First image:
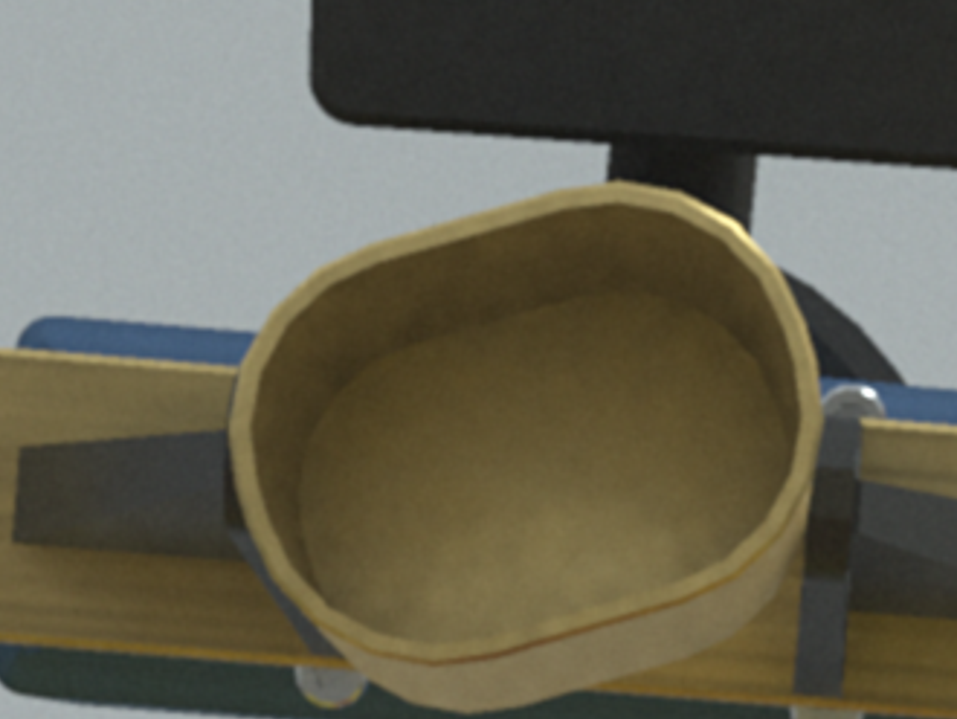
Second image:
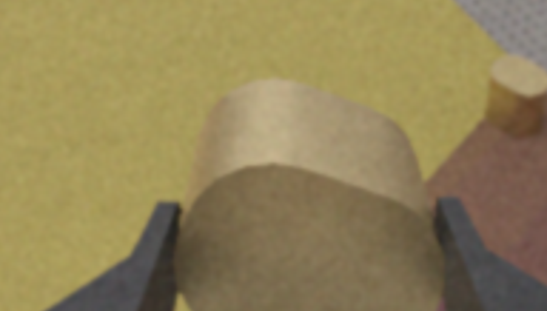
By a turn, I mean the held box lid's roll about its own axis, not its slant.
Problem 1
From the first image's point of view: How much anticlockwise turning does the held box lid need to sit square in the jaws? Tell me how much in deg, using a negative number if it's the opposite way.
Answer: -21
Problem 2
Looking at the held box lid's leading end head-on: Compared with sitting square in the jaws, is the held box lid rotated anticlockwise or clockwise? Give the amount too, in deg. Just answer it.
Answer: 21 deg anticlockwise
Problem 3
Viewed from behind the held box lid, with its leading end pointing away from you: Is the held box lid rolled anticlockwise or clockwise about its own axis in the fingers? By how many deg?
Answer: 21 deg clockwise
